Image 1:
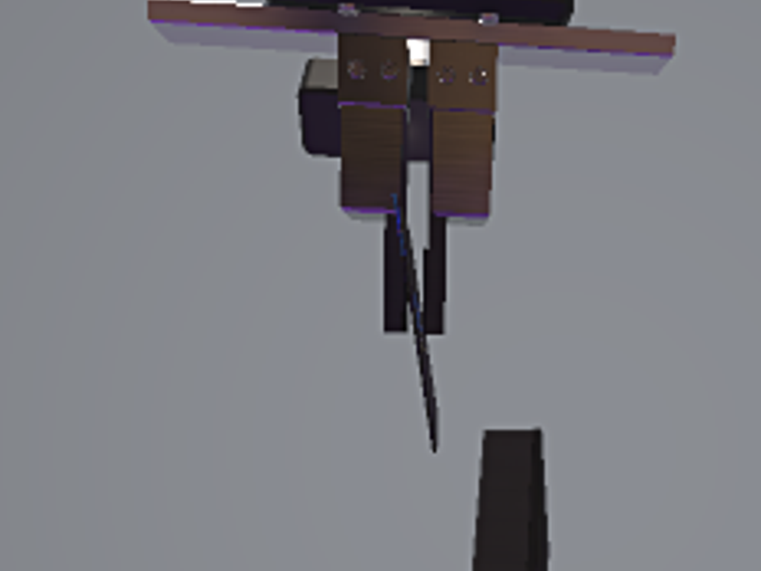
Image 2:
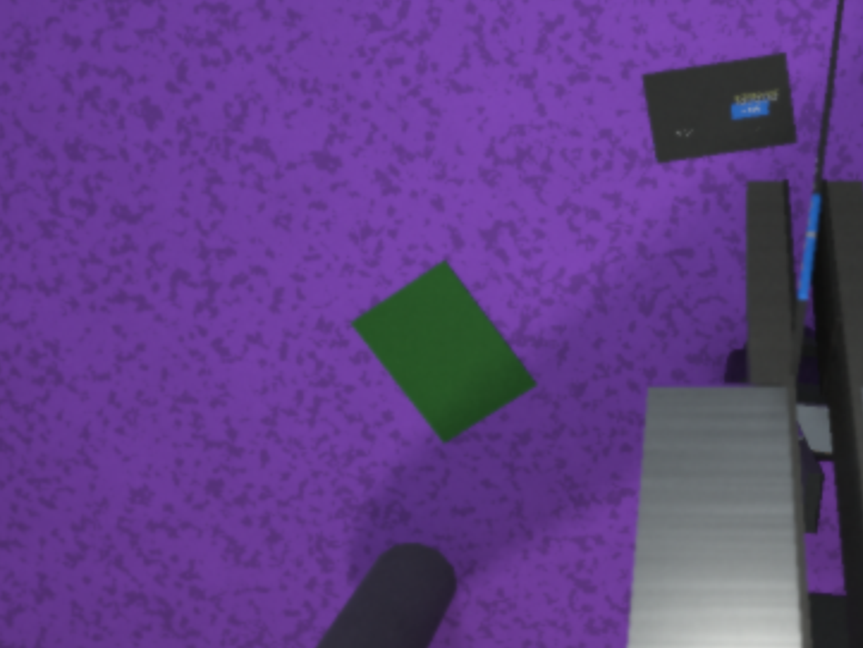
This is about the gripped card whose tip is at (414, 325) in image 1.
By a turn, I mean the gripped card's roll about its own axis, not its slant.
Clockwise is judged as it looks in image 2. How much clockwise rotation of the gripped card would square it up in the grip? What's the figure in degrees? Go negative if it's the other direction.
-10

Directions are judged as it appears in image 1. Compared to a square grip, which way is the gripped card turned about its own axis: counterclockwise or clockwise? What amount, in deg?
counterclockwise, 10 deg

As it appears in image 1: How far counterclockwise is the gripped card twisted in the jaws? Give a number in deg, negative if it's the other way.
10

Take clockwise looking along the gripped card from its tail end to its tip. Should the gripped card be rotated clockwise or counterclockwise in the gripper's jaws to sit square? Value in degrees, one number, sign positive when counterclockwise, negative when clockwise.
10
